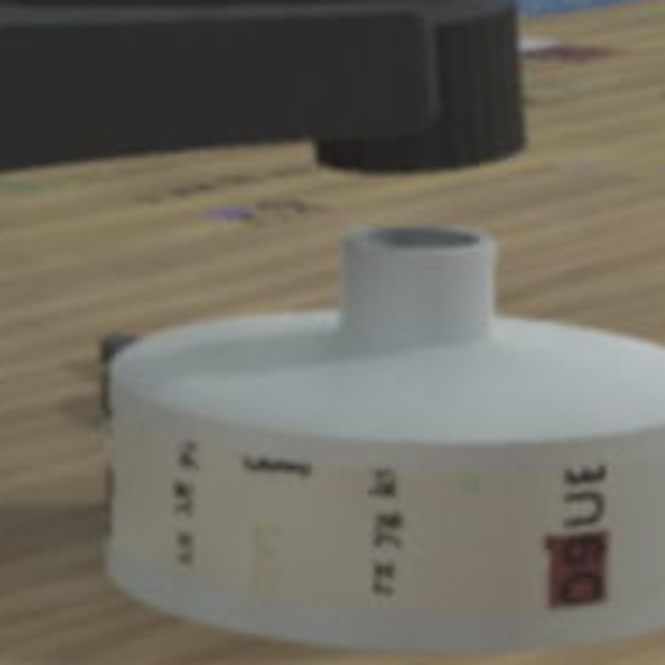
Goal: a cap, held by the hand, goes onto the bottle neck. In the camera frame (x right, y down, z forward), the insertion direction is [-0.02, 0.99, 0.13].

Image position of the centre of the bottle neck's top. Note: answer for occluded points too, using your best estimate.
[417, 237]

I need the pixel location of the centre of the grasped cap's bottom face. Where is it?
[420, 152]

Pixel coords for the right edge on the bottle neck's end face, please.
[494, 240]

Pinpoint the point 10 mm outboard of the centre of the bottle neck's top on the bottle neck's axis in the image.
[420, 142]

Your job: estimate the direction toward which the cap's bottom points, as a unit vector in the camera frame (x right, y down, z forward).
[0.09, 0.98, 0.18]

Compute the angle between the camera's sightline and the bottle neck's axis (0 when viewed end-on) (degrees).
80

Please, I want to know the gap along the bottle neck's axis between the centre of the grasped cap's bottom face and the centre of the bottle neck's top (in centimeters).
0.9

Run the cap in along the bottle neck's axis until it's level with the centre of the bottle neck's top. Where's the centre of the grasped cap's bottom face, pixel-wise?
[418, 237]

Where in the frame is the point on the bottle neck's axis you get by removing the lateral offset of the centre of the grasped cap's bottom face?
[420, 152]

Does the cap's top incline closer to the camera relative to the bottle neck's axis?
yes

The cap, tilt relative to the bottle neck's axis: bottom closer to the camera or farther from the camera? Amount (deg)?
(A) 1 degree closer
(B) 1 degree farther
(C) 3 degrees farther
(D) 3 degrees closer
C

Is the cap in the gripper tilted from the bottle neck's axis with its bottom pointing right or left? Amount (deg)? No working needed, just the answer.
6 degrees right
